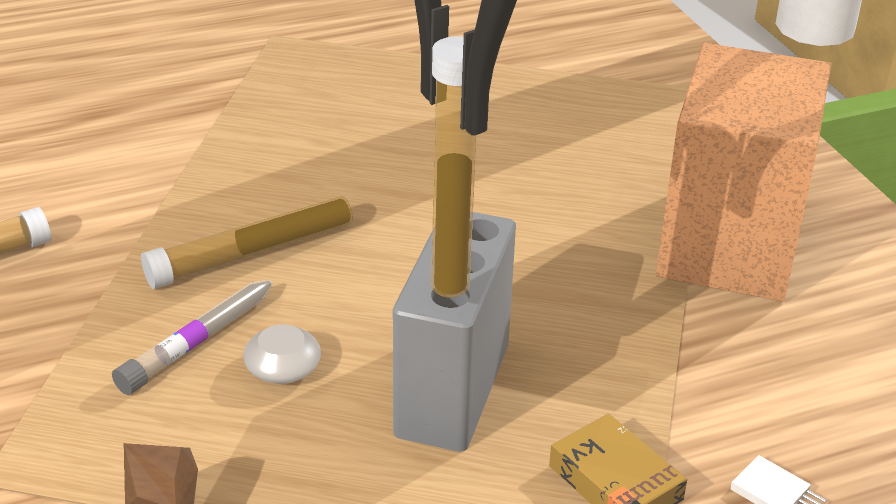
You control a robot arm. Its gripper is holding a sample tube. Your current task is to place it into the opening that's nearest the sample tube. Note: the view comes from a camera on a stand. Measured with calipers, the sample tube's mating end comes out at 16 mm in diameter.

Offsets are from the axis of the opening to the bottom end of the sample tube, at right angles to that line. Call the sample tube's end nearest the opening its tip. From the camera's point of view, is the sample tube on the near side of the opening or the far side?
The near side.
